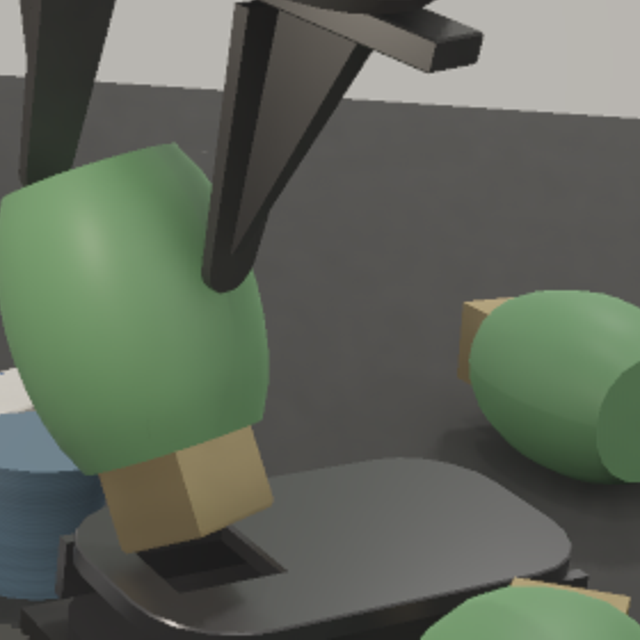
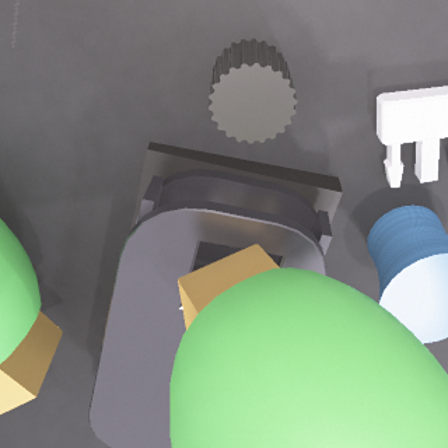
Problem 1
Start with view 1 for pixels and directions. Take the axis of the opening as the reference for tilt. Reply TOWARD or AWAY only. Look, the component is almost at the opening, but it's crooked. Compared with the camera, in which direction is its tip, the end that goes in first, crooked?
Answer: TOWARD

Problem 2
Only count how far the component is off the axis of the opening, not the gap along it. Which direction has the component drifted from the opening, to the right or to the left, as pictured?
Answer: It has drifted to the left.

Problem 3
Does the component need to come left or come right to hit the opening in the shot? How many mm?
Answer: Right, 1.1 mm

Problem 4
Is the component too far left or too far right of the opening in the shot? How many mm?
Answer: Left, 1.1 mm

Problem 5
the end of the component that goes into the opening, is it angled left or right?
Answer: right

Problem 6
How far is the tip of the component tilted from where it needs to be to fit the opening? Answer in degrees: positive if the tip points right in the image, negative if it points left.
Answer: +23.5°

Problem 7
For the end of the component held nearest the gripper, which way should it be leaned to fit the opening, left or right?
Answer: right

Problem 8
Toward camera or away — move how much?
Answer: 3.9 mm away from the camera.

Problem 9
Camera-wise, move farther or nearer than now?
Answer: Farther
